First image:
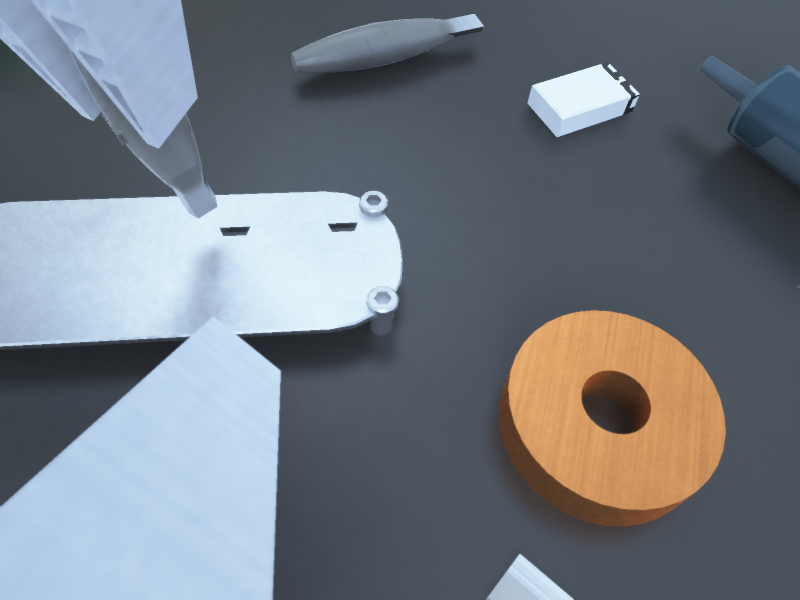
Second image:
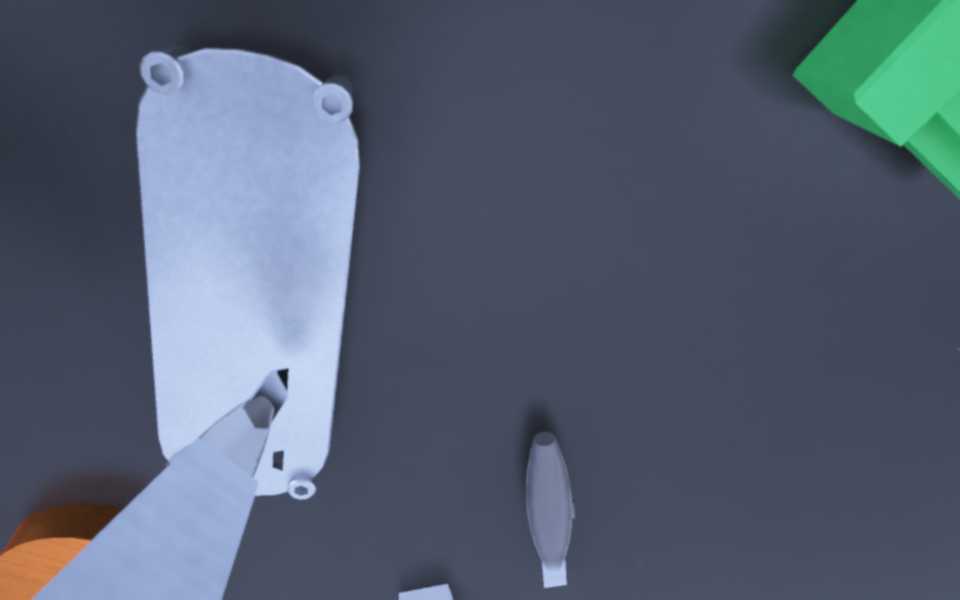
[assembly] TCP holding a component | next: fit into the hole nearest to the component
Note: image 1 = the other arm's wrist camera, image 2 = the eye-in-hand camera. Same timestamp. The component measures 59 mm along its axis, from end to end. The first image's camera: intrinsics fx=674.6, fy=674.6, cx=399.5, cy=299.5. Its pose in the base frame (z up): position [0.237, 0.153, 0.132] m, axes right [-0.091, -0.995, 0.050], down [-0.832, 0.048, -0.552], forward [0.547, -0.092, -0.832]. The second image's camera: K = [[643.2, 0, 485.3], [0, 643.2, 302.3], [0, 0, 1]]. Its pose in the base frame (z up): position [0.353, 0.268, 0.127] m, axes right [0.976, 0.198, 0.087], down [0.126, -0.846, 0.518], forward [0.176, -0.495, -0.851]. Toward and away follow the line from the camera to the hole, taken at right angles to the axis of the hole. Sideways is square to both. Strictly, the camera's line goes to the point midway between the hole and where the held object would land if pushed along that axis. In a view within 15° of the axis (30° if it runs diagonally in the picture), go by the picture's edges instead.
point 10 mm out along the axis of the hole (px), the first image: (227, 201)
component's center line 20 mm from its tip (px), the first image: (171, 153)
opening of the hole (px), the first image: (234, 231)
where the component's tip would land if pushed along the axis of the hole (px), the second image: (283, 361)

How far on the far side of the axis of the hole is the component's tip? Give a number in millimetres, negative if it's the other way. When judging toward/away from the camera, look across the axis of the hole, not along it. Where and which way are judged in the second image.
-5.0
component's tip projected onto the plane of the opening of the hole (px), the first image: (211, 231)
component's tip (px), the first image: (205, 209)

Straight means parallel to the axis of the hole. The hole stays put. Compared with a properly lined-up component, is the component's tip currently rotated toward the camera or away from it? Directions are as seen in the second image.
The tip is rotated 5° away from the camera.

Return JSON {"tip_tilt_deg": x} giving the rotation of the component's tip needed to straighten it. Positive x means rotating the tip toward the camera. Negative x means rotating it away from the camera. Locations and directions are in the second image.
{"tip_tilt_deg": 5}
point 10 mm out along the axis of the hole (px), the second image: (273, 409)

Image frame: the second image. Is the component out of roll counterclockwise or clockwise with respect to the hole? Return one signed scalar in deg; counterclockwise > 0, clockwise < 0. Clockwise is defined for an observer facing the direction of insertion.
+32
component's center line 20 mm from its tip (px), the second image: (237, 440)
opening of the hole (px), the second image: (282, 379)
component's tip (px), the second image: (276, 383)

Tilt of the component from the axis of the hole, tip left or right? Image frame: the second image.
right

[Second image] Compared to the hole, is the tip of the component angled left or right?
Right.

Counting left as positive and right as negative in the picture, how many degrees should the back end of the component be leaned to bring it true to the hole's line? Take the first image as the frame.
-9°
